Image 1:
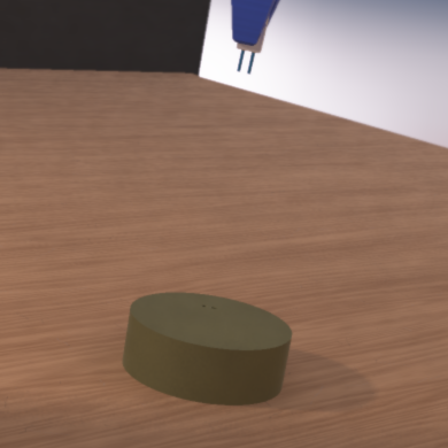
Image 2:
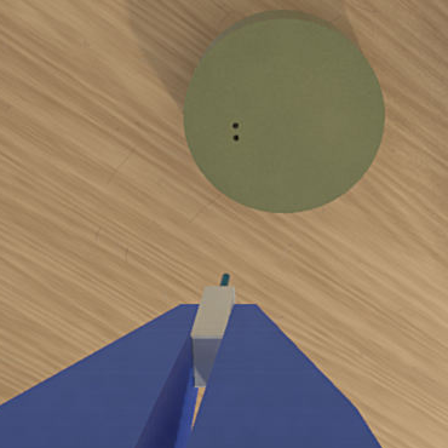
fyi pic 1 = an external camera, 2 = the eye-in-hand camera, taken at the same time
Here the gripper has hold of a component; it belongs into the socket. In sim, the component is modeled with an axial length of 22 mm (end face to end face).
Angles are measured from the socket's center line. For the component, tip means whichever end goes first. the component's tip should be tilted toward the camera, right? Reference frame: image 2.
yes
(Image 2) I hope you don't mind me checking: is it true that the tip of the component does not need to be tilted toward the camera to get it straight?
No
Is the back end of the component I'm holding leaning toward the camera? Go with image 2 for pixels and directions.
Yes.
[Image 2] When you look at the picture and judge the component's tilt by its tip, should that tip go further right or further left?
The tip should go further left.
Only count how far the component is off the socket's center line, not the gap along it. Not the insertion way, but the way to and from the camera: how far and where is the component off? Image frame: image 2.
1.2 mm too far from the camera
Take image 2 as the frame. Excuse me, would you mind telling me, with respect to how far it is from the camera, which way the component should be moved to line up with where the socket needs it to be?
Nearer the camera
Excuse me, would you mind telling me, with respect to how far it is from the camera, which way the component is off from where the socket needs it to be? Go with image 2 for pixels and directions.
Too far from the camera
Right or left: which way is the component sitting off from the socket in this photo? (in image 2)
right
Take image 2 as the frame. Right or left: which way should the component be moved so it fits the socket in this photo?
left
